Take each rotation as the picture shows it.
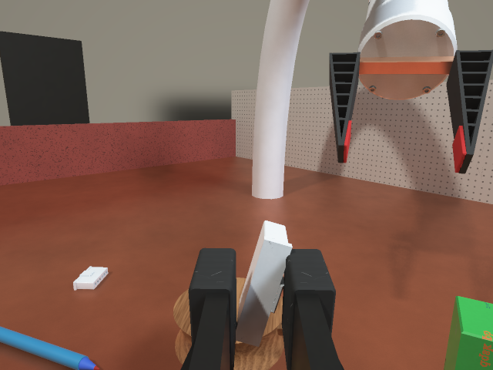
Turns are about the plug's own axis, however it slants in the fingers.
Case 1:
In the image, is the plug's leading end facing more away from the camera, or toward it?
Away
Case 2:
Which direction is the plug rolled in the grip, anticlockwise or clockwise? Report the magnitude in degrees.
Clockwise, 15°
